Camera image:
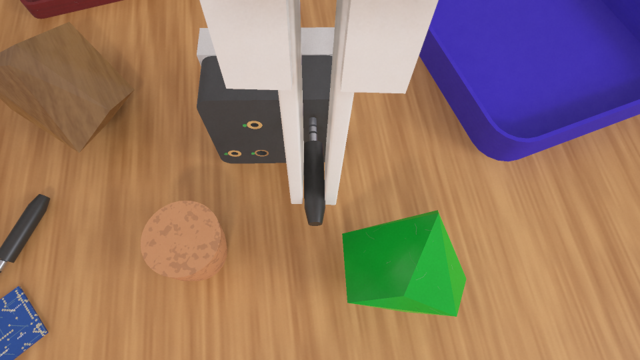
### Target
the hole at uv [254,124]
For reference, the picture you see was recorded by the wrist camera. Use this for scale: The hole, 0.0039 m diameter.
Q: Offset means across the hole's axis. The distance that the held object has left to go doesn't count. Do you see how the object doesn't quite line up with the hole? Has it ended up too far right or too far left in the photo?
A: It's ended up too far right.
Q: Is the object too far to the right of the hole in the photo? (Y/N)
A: Y
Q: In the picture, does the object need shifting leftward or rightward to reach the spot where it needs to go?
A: It needs shifting leftward.
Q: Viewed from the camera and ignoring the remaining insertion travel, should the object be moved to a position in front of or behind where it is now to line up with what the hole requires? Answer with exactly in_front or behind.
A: behind
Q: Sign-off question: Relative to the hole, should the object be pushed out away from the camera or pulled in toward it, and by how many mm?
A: Out away from the camera, 11.5 mm
